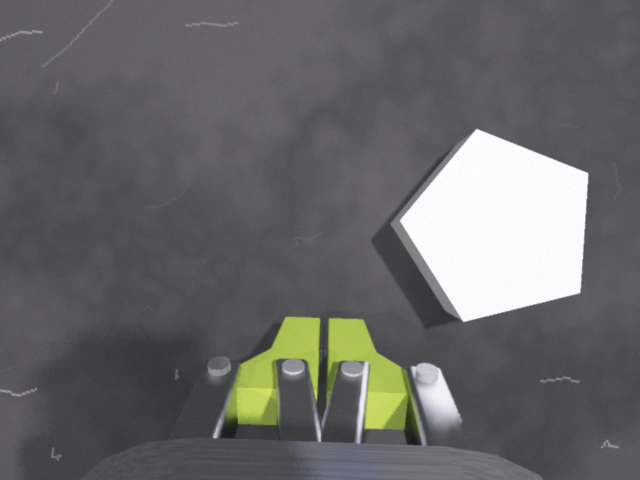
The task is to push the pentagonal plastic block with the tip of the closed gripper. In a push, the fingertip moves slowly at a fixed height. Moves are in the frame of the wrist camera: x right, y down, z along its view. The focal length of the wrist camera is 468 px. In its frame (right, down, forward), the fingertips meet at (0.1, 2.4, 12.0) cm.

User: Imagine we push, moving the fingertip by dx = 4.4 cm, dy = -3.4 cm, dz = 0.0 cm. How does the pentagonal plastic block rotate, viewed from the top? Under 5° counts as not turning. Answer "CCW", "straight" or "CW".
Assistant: CW
